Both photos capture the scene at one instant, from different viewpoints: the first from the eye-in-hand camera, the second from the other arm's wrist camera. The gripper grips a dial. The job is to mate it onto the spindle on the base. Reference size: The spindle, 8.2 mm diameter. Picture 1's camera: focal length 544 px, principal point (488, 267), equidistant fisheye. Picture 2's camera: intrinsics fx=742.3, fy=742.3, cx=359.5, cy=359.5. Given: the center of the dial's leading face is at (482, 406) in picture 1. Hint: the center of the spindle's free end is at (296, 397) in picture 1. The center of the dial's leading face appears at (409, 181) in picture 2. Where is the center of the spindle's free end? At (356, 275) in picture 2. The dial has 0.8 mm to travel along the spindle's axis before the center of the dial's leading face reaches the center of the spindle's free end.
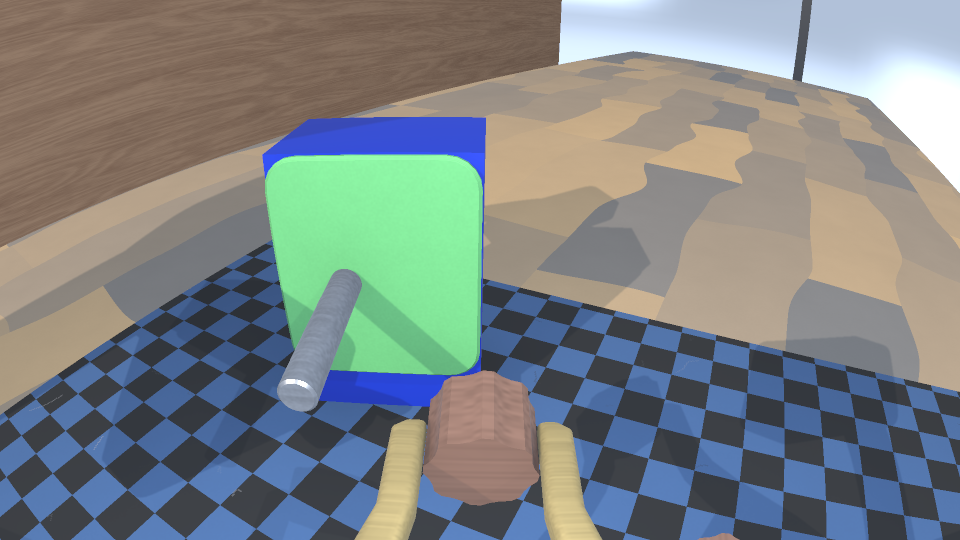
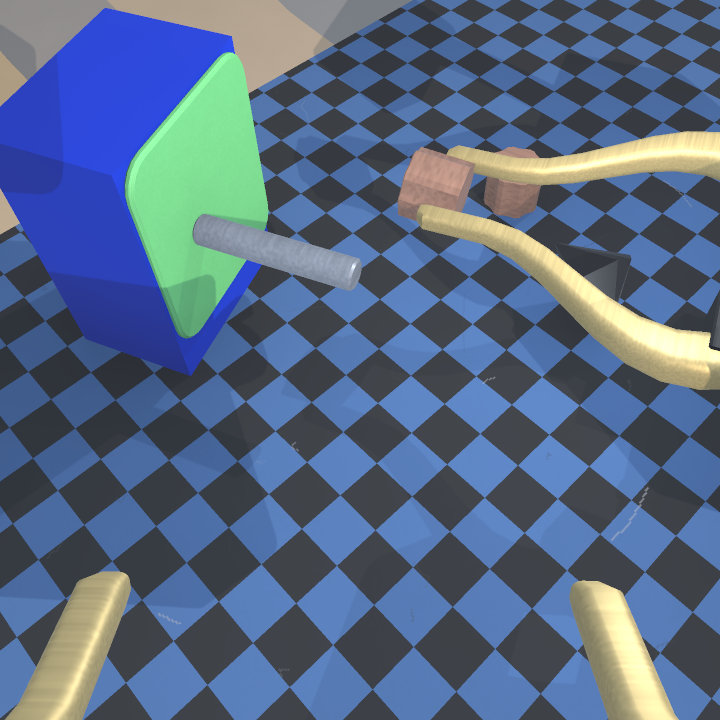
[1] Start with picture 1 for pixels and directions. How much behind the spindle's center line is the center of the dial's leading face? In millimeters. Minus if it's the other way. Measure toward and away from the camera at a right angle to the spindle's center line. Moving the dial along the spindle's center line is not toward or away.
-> -9
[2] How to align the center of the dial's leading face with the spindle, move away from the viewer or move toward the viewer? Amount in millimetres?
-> away, 9 mm
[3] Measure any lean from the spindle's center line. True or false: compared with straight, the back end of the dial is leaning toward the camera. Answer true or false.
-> false
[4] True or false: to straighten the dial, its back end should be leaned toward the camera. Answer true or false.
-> true
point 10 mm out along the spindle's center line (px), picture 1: (281, 435)
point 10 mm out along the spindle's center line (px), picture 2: (394, 286)
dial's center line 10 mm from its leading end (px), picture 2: (444, 192)
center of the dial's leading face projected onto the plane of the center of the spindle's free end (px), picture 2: (406, 180)
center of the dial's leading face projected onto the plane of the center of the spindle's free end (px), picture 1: (482, 403)
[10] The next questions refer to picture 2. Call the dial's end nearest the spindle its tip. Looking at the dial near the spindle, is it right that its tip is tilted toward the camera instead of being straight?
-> Yes
